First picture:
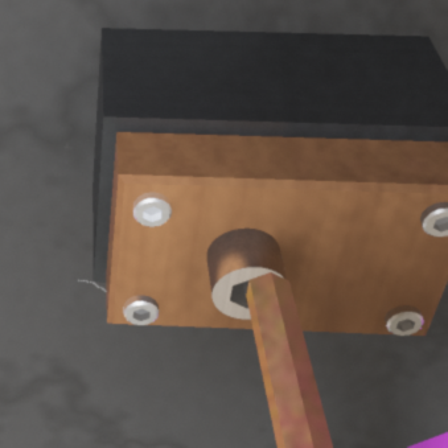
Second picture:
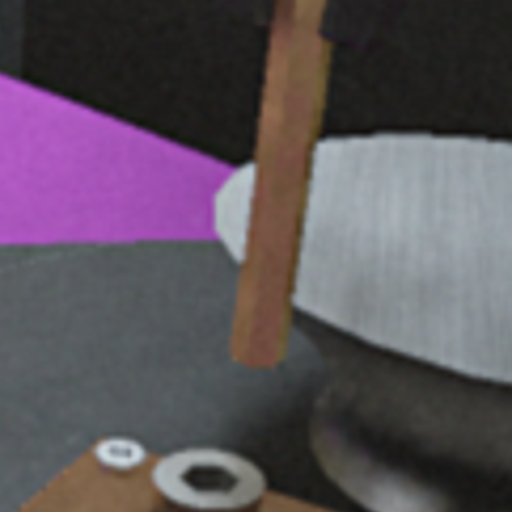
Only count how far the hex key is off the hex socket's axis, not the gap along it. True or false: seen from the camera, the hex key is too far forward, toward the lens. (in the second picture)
False
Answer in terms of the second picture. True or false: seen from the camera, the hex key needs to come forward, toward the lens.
True
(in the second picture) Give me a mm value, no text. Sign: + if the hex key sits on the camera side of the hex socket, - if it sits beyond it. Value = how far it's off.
-11.2
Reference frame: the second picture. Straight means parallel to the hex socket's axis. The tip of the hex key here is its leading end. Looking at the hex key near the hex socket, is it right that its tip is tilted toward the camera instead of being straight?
Yes
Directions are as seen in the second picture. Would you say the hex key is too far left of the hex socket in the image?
No
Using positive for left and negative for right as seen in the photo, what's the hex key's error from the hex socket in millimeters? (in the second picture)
-3.5 mm
